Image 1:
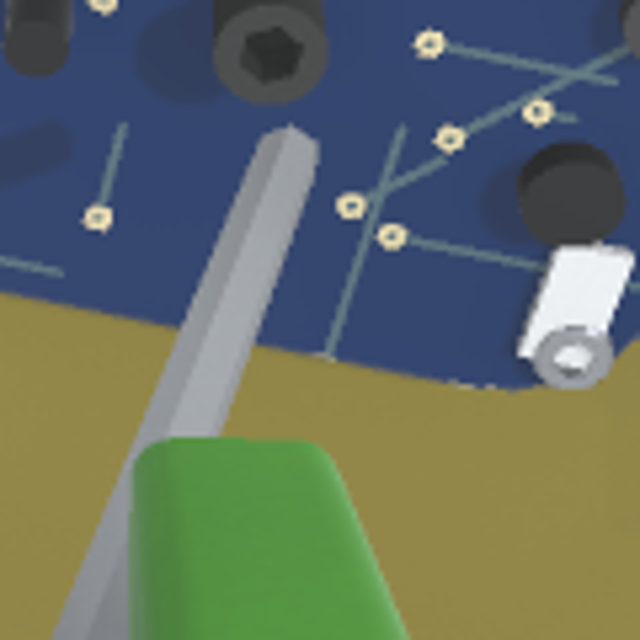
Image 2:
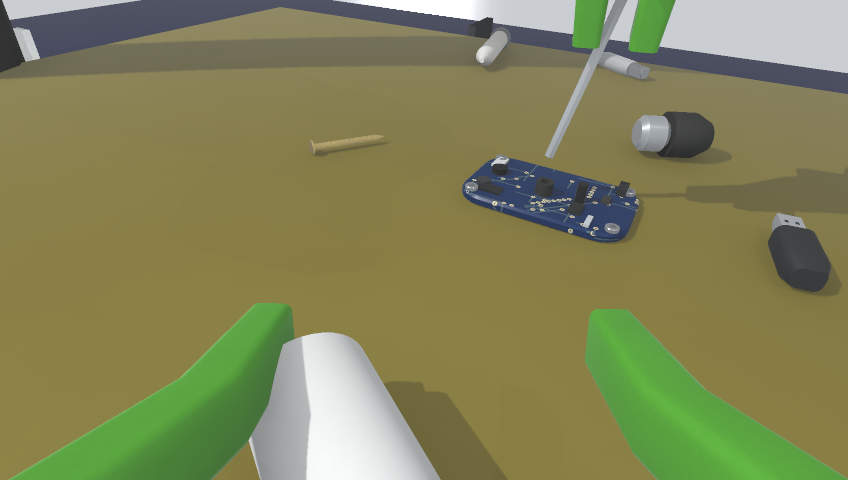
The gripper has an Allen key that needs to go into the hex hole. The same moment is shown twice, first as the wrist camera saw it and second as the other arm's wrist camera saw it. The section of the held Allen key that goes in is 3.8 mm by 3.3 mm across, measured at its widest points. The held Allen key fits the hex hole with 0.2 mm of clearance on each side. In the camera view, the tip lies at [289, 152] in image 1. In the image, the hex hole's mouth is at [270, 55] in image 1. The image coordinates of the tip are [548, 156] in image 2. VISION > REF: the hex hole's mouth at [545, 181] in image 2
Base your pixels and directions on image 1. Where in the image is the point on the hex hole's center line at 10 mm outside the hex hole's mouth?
[277, 135]
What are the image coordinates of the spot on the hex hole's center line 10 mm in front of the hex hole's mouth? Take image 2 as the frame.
[550, 158]
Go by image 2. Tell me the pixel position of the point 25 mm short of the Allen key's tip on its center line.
[575, 98]
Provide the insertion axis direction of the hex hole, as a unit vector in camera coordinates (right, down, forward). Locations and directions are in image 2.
[-0.05, 0.83, 0.56]
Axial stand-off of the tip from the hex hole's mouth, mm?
10.4 mm
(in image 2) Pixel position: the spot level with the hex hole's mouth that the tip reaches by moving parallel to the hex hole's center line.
[544, 179]
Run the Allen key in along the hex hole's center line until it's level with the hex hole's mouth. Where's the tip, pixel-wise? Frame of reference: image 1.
[281, 68]
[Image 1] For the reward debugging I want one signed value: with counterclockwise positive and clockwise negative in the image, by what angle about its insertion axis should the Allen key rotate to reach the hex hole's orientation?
-11°
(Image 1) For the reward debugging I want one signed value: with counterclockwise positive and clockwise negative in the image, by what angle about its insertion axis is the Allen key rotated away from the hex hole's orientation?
11°
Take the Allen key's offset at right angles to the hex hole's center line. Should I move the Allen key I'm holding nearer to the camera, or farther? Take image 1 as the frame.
I should move it nearer.
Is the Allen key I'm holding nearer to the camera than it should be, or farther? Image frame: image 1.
It's farther than it should be.
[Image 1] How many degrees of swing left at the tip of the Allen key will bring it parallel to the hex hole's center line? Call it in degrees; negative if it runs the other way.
12
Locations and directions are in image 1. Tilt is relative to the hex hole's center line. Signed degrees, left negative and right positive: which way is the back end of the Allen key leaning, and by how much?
-12°
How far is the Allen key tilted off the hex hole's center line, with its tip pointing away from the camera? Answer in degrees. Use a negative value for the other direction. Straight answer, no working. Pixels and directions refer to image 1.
6
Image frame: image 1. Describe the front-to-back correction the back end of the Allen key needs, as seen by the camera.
Leaning away from the camera
